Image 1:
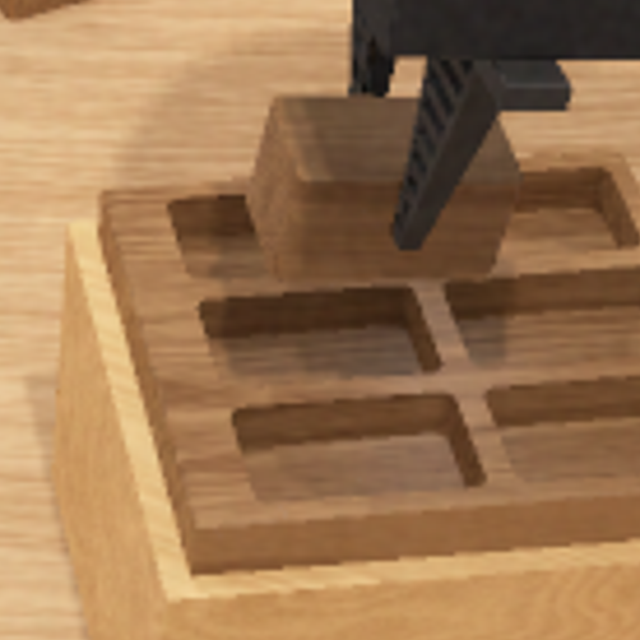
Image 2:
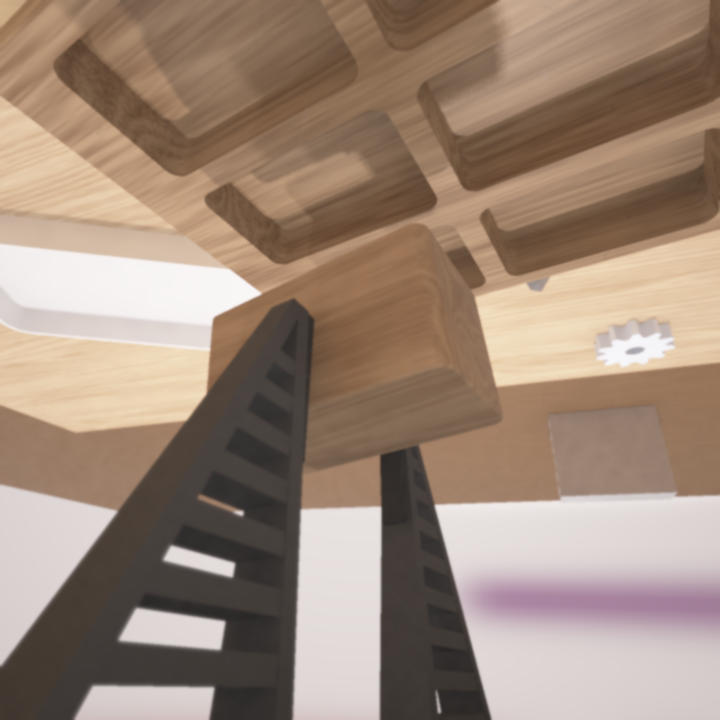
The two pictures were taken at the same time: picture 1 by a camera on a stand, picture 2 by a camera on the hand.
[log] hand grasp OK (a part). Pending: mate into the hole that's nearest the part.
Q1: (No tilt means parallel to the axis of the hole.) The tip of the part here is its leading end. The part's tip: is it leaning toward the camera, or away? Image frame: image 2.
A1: away
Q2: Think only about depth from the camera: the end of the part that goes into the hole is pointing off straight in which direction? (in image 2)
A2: Away from the camera
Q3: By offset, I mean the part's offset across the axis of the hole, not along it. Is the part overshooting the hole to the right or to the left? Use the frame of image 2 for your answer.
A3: right
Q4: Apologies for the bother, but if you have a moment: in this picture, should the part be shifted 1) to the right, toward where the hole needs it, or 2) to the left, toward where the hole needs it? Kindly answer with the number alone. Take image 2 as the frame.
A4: 2
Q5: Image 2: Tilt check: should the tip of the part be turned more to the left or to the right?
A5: right
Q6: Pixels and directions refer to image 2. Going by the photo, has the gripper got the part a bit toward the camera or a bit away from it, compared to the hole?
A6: A bit toward the camera, 1.4 mm.
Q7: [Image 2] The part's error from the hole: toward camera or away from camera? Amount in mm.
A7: Toward camera, 1.4 mm.
